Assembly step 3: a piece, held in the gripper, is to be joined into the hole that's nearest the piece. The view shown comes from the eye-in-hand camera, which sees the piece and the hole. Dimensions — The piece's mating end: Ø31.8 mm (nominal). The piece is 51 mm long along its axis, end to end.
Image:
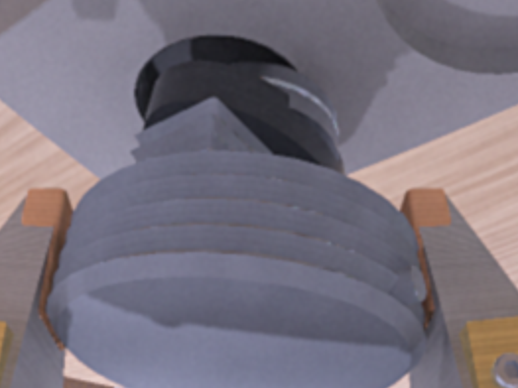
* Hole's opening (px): x=220, y=102
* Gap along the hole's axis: 1.0 mm
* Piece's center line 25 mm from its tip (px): x=246, y=223
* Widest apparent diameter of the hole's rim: 163 px
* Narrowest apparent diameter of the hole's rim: 115 px
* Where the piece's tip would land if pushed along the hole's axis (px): x=257, y=115
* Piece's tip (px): x=257, y=118
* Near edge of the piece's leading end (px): x=261, y=62
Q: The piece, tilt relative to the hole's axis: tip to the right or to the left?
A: Right
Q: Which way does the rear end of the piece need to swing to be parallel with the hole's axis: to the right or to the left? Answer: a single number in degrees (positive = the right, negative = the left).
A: 3.2
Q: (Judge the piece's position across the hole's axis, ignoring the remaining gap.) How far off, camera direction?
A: 3.2 mm too far from the camera.
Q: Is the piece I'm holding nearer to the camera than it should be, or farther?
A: It's farther than it should be.
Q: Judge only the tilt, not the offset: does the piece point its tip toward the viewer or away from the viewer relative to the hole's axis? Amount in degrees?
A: 0.0 degrees
